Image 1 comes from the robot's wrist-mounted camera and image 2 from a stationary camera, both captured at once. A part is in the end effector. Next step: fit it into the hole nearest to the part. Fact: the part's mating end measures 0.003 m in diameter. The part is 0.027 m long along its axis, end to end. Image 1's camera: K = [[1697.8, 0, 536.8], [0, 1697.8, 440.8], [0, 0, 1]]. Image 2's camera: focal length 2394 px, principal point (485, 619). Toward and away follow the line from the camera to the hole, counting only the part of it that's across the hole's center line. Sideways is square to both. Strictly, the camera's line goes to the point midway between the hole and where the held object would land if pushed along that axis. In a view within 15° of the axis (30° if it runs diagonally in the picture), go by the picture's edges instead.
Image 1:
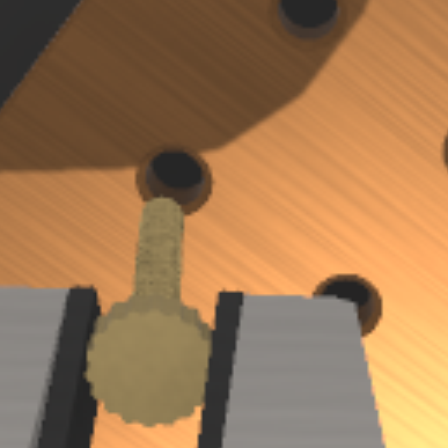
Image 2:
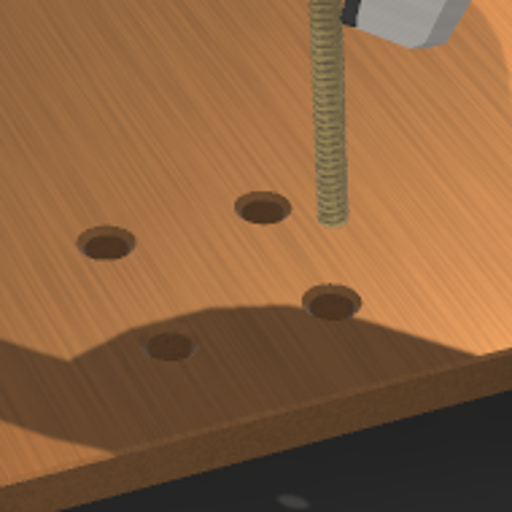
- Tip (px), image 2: (333, 220)
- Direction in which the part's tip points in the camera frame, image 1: [-0.17, -0.43, 0.88]
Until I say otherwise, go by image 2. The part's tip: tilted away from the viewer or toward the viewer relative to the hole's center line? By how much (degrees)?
2° toward
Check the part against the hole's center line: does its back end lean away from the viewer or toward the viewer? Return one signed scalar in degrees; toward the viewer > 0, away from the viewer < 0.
-2
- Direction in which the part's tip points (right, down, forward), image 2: [-0.01, 0.73, 0.68]
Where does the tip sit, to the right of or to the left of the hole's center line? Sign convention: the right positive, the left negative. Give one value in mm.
-0.2
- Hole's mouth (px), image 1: (174, 181)
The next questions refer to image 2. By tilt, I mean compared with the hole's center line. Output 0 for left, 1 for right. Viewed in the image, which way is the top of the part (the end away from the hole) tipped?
0
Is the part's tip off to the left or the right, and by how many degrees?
The right, 3°
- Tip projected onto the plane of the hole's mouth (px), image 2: (329, 304)
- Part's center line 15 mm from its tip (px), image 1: (157, 292)
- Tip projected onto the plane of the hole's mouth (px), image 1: (174, 175)
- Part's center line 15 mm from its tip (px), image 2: (328, 75)
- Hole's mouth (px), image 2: (331, 301)
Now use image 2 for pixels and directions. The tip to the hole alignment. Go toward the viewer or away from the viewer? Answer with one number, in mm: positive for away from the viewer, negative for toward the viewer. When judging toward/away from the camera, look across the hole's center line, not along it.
0.4
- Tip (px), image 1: (162, 216)
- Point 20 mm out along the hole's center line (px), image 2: (338, 120)
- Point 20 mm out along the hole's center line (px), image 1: (147, 273)
